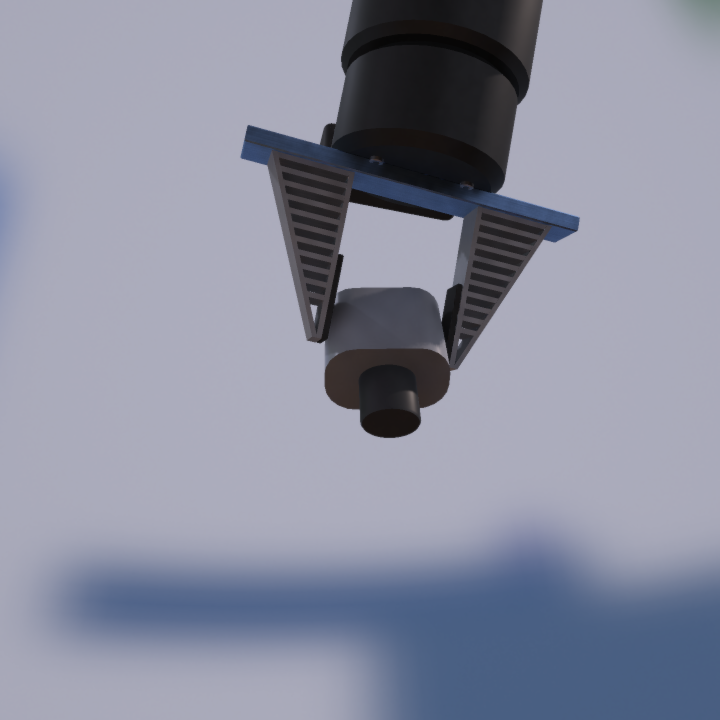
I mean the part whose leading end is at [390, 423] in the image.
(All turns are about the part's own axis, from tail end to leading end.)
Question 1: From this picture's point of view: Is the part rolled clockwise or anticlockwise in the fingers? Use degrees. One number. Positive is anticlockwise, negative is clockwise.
16.9
